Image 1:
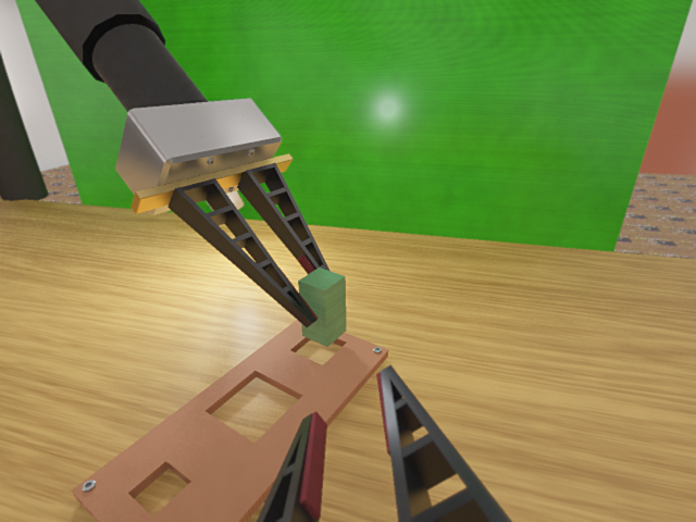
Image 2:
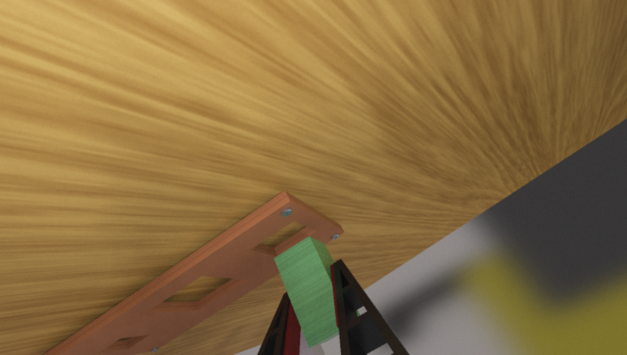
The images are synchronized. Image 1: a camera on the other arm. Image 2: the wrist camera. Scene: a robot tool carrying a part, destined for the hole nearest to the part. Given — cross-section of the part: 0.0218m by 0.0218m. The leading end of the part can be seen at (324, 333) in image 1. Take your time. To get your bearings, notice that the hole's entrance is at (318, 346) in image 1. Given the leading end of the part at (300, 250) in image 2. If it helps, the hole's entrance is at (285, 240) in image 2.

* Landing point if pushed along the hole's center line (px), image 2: (294, 236)
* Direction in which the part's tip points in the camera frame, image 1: [0.02, 0.89, 0.45]
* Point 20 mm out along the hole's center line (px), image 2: (299, 274)
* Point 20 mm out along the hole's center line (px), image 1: (317, 322)
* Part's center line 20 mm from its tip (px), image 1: (323, 308)
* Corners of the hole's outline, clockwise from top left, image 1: (289, 350), (315, 329), (346, 342), (322, 365)
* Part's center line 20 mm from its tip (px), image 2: (316, 285)
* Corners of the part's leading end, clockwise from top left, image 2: (273, 258), (309, 236), (324, 243), (292, 262)
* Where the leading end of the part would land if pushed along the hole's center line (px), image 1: (325, 343)

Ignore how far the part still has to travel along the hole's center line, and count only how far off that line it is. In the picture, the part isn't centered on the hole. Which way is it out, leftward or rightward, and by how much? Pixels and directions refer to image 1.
Rightward, 5 mm

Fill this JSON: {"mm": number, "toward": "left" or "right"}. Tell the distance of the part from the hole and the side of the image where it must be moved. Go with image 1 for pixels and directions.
{"mm": 5, "toward": "left"}
